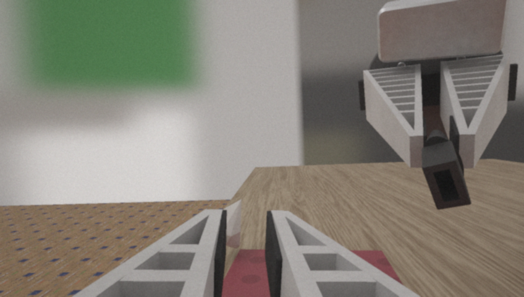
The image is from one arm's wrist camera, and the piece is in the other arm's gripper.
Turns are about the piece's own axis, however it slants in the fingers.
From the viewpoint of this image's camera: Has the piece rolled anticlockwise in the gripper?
Yes
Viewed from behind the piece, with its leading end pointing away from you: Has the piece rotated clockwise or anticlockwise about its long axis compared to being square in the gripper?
Clockwise
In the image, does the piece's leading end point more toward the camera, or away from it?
Toward
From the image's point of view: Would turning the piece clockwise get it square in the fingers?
Yes
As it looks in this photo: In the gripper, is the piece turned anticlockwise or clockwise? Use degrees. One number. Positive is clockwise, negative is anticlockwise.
-16
